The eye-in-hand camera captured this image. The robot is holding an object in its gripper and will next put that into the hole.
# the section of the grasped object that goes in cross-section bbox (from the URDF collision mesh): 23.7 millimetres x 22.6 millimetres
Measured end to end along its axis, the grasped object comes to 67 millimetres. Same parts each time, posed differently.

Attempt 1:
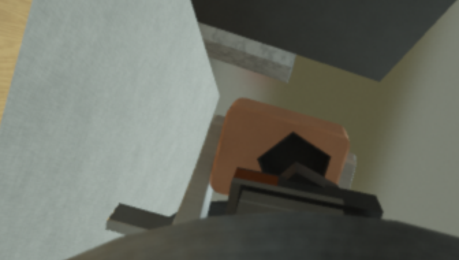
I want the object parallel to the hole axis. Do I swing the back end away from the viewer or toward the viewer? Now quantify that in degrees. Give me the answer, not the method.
away, 2°
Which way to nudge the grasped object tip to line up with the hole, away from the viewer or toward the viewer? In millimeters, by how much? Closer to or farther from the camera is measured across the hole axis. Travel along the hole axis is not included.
toward, 0.6 mm
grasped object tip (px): [300, 199]

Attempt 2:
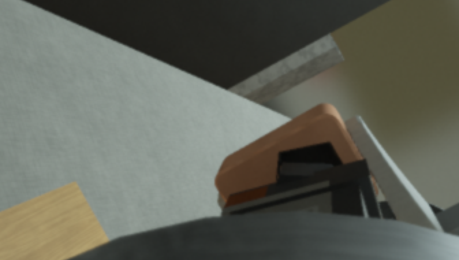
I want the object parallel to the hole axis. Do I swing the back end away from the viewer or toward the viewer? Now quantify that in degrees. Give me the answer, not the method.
0°
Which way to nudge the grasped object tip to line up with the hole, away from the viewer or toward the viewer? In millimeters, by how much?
toward, 1.4 mm
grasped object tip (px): [306, 192]

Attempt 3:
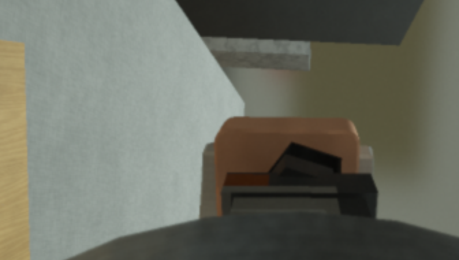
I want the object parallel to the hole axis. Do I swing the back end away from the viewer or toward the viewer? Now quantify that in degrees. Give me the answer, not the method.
toward, 1°
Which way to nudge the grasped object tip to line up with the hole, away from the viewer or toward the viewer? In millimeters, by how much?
toward, 0.1 mm
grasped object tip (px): [298, 189]

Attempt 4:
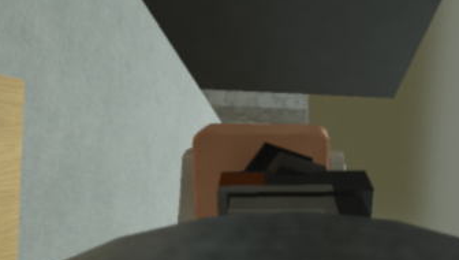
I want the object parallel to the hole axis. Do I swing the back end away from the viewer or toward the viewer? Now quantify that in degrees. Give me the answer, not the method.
toward, 9°
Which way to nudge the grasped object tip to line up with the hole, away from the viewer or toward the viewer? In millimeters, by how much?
away, 2.6 mm
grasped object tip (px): [291, 186]

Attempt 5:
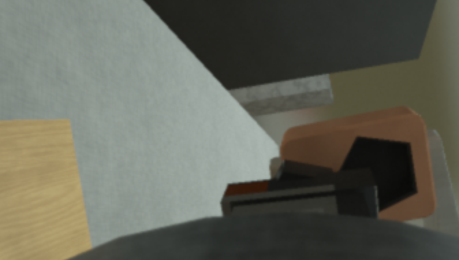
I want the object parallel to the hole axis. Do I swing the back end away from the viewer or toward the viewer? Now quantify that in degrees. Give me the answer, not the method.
toward, 4°
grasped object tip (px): [301, 192]

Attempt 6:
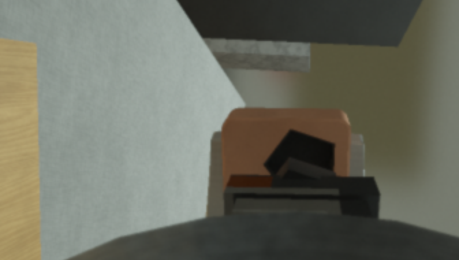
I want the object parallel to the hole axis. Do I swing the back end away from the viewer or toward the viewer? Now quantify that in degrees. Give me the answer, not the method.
0°
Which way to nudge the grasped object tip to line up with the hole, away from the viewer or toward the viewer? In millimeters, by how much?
0.0 mm
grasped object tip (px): [301, 192]

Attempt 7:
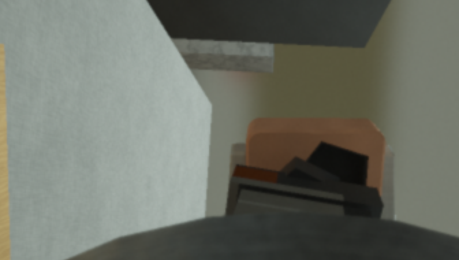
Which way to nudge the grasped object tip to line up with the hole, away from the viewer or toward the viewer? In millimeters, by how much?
away, 3.5 mm
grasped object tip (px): [301, 192]

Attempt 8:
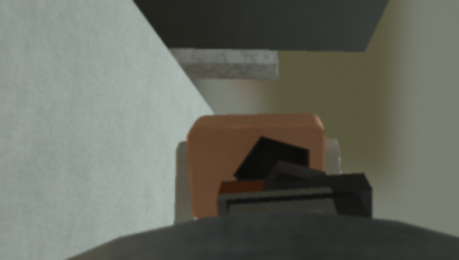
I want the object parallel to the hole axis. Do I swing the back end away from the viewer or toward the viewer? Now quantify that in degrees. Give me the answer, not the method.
0°
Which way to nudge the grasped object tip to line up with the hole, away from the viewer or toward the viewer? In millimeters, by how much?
toward, 2.1 mm
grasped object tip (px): [293, 194]
